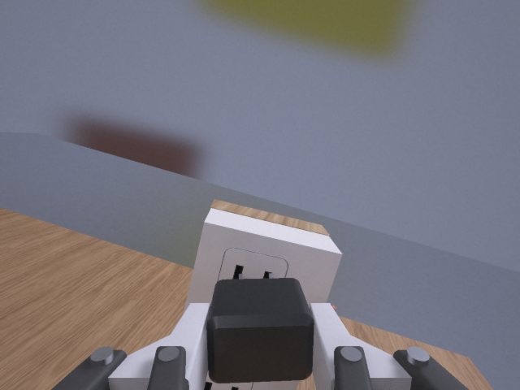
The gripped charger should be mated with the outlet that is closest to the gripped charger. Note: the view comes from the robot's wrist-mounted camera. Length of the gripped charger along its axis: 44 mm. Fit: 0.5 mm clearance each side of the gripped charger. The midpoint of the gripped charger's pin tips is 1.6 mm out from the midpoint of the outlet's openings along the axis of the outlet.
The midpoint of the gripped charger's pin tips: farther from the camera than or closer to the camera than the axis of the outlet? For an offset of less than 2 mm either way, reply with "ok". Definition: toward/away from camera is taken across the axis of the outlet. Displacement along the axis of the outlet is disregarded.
ok

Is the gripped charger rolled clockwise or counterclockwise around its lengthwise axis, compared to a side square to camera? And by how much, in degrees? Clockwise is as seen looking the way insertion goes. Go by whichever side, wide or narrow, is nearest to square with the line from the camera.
3.6° clockwise

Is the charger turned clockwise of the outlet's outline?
No.

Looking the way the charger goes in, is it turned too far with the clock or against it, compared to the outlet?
Against it

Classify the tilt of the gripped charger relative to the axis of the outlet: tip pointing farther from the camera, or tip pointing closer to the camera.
Farther

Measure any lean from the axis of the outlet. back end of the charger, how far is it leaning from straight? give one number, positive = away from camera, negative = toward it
-1.5°

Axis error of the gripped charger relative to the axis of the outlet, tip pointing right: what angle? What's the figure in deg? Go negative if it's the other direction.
-0.7

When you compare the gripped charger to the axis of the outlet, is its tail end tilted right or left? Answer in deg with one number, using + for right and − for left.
0.7

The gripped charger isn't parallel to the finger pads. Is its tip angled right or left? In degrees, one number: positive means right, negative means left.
-2.7

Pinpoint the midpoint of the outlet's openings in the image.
[252, 277]

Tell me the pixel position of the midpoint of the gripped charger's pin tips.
[255, 280]

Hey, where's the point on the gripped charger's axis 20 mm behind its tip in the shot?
[257, 306]

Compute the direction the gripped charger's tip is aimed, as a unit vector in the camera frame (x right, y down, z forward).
[-0.05, -0.19, 0.98]

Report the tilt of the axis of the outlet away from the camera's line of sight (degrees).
28.1

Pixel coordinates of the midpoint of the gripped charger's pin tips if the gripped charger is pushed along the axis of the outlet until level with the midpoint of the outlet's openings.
[255, 278]

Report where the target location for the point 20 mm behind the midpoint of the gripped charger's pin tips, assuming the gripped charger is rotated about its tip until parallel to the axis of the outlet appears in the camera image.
[257, 307]

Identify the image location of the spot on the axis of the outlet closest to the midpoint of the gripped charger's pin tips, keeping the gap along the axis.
[252, 278]

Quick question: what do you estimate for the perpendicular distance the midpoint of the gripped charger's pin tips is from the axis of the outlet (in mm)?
1.7
